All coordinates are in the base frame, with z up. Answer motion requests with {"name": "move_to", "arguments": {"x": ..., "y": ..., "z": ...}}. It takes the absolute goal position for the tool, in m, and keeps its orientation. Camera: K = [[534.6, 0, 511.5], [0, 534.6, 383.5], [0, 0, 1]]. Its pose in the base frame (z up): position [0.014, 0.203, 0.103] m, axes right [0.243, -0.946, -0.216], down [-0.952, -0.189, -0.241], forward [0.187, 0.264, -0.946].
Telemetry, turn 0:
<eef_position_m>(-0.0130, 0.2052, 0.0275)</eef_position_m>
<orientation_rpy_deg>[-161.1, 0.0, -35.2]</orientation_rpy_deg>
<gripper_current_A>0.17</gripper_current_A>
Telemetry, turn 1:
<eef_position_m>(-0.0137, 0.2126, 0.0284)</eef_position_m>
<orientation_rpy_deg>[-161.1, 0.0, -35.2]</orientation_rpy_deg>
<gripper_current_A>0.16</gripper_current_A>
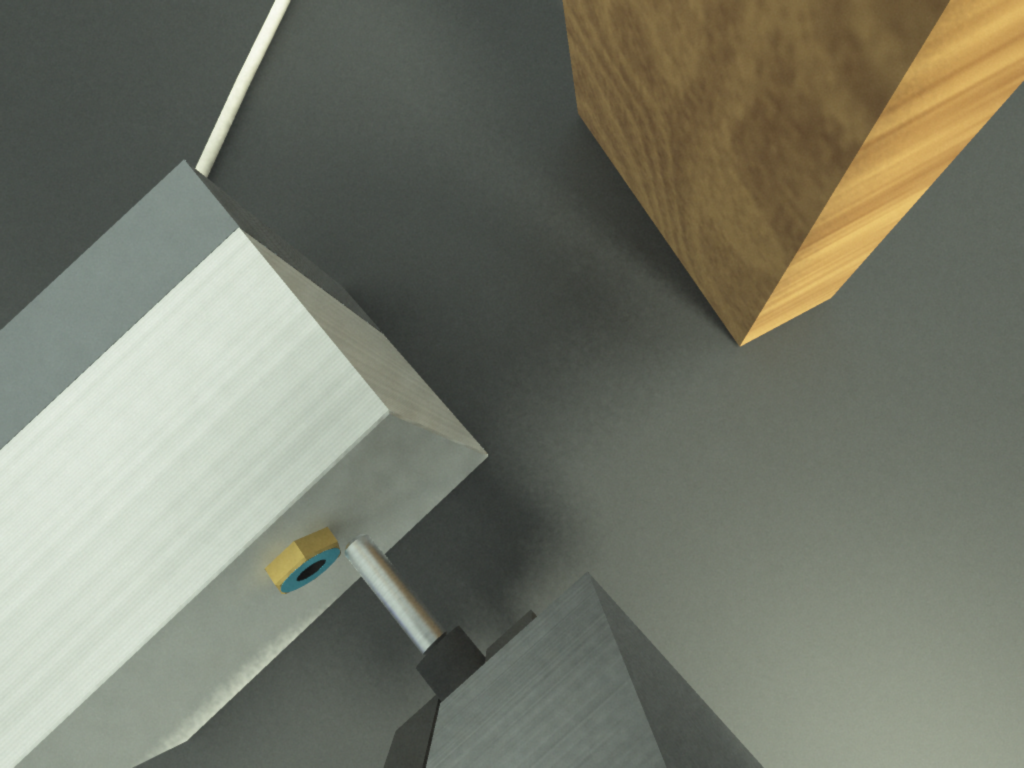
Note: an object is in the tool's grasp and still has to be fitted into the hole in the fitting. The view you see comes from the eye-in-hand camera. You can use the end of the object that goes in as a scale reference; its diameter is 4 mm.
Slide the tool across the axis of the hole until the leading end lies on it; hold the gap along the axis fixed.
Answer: {"name": "move_to", "arguments": {"x": -0.0196, "y": 0.2165, "z": 0.0287}}

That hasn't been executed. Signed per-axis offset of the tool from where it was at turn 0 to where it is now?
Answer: (-0.0007, 0.0074, 0.0009)

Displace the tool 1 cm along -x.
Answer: {"name": "move_to", "arguments": {"x": -0.0237, "y": 0.2126, "z": 0.0284}}
